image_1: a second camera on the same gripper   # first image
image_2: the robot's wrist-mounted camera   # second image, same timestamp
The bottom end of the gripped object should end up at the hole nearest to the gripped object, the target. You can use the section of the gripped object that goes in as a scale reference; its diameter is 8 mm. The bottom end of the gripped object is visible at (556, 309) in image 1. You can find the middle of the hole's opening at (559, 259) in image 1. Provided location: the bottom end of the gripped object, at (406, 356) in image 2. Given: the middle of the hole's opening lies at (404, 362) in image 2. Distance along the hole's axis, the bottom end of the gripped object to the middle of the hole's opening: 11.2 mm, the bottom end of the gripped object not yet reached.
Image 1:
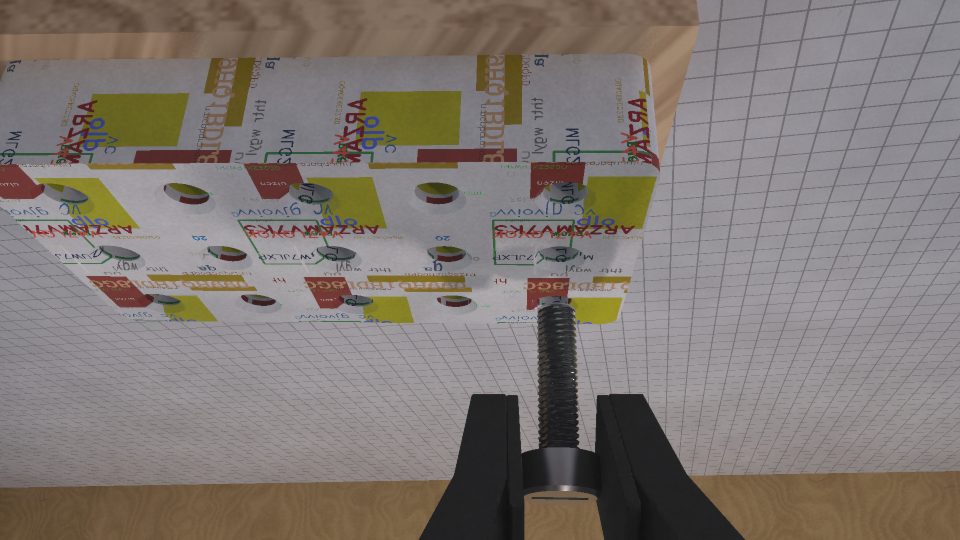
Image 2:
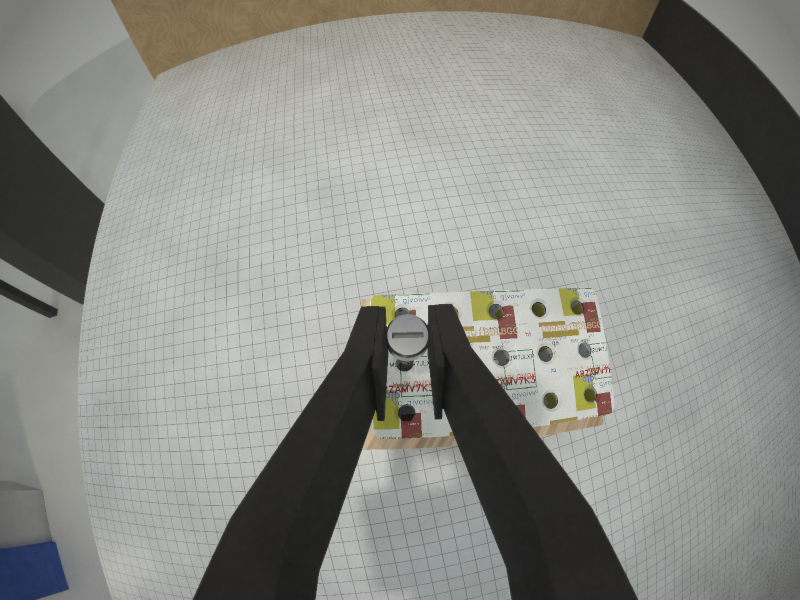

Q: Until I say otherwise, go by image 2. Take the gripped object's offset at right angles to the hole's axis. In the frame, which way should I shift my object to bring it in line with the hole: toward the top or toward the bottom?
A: bottom

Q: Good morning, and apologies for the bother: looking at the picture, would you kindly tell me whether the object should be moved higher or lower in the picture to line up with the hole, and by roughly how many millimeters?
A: Lower, by 1 mm

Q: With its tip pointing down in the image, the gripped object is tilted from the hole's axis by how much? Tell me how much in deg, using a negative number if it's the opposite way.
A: 0.0
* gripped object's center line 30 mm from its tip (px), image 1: (559, 455)
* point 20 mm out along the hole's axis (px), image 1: (561, 348)
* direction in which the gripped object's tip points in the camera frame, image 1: [0.03, -0.89, 0.45]
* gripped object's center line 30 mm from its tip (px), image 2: (407, 340)
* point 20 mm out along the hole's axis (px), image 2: (404, 354)
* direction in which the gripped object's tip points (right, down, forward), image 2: [0.01, 0.34, 0.94]
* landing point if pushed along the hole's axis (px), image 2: (406, 360)
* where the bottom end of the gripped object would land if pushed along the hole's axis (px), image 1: (555, 261)
